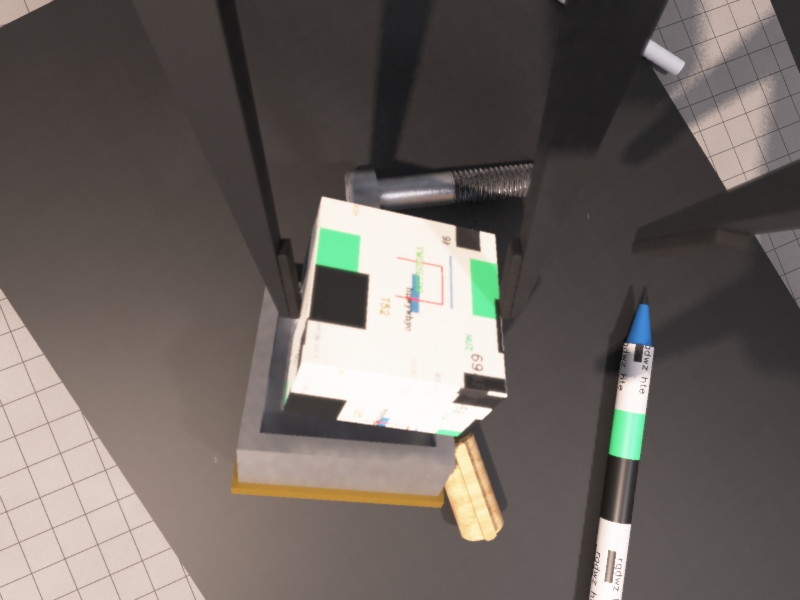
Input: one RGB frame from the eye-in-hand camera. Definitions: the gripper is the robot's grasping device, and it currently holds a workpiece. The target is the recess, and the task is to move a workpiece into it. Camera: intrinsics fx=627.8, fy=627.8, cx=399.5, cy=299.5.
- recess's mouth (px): [353, 365]
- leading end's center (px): [379, 344]
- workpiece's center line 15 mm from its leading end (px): [394, 317]
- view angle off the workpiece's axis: 32 deg
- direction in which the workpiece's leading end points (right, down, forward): [-0.29, 0.52, 0.81]
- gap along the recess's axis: 16.9 mm
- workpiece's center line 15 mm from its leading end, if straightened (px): [388, 311]

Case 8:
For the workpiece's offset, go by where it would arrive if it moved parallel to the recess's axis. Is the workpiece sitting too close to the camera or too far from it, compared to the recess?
Too close

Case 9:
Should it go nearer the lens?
No

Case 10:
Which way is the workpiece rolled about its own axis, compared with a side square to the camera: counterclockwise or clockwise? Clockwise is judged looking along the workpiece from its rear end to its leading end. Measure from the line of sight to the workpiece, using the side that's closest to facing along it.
counterclockwise

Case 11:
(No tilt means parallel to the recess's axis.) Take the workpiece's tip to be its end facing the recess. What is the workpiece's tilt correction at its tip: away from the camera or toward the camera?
The tip needs 5° toward the camera.

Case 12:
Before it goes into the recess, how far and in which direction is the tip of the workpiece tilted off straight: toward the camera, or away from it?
5° away from the camera

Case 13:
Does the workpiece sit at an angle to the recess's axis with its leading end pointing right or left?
left

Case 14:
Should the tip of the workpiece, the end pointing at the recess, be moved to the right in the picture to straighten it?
Yes
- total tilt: 9 deg
